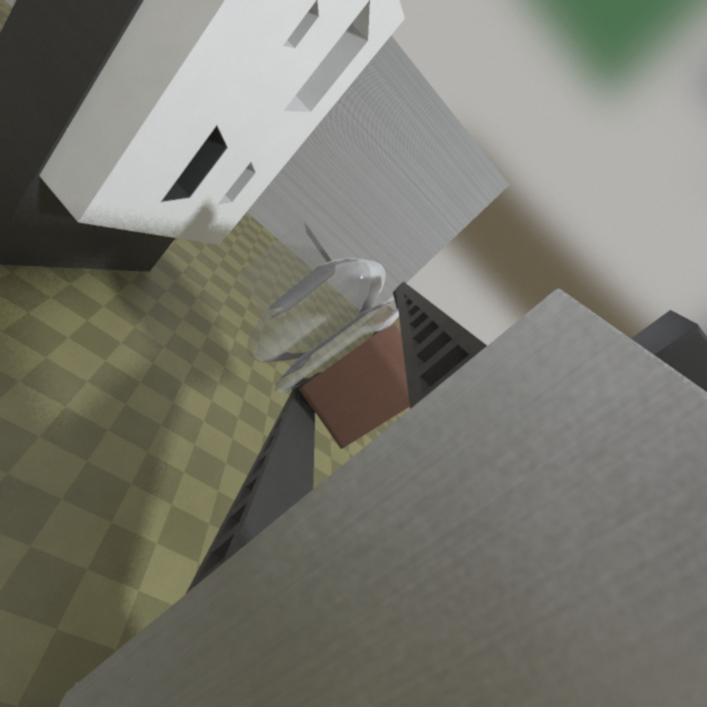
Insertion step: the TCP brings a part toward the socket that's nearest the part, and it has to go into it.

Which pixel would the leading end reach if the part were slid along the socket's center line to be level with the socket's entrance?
(208, 172)
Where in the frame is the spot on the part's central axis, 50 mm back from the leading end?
(346, 351)
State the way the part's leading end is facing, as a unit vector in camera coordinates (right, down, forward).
[-0.57, -0.82, 0.02]
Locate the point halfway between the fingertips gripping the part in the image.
(353, 343)
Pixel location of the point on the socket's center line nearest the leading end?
(267, 247)
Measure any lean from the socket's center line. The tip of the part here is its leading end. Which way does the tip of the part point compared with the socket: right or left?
Right
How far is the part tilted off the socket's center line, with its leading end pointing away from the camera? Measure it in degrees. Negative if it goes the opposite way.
-4
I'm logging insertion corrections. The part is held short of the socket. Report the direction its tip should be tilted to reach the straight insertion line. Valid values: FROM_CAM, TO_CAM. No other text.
FROM_CAM
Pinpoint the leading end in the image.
(275, 248)
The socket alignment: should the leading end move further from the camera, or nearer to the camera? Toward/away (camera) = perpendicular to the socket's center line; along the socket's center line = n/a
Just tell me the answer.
nearer
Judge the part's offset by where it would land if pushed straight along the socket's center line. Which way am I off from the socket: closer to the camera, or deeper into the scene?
Deeper into the scene.
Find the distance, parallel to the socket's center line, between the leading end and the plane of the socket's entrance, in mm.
42.6 mm
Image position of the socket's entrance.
(198, 169)
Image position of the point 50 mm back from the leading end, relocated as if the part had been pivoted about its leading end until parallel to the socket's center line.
(357, 342)
